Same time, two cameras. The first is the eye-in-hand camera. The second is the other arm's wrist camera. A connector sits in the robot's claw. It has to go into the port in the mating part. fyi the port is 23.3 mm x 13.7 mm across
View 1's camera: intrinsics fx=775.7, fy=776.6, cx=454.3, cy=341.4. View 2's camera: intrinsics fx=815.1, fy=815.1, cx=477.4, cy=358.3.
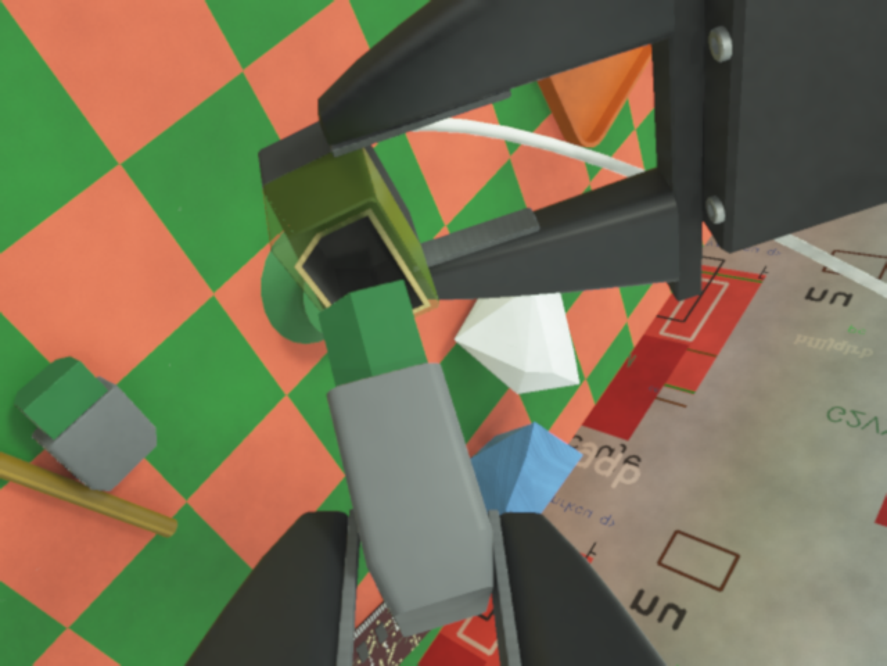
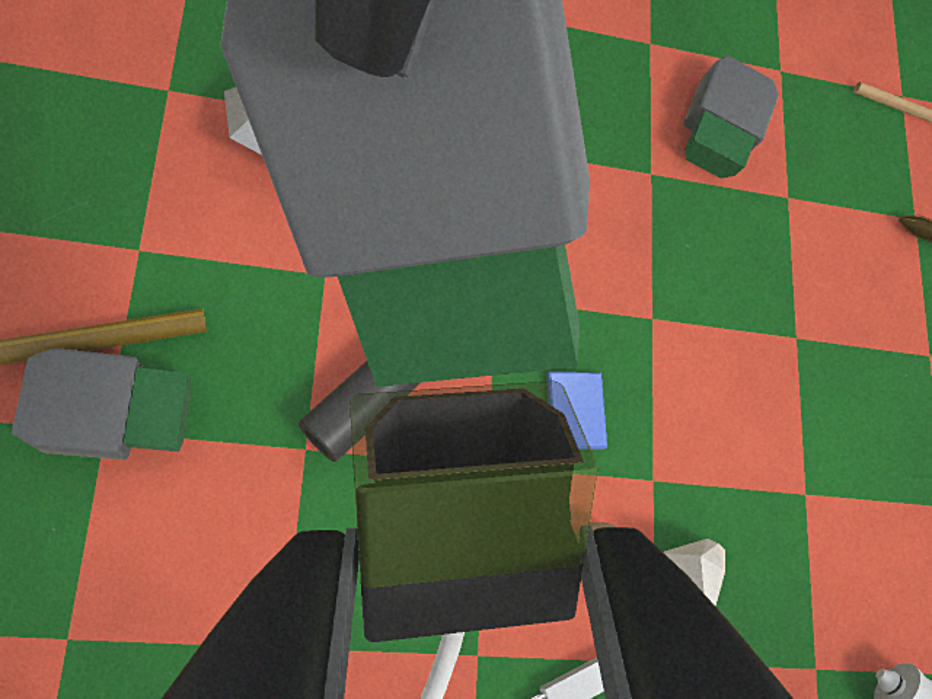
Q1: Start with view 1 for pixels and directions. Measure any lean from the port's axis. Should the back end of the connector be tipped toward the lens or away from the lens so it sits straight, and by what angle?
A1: Toward the lens, 14°

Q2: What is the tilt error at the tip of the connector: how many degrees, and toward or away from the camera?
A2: 14° toward the camera

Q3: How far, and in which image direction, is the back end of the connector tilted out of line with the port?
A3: 2° to the right

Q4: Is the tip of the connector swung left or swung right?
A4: It's swung left.

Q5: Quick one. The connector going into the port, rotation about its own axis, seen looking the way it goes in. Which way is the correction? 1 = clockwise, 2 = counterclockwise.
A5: 2

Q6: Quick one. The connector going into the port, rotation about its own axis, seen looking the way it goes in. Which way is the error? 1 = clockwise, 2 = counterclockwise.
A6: 1

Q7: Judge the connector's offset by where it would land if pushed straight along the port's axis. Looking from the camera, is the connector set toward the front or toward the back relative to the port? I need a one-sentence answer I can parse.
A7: It is set toward the front.

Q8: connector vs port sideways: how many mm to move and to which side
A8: 1.0 mm, right

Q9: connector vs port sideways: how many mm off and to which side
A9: 1.0 mm, left
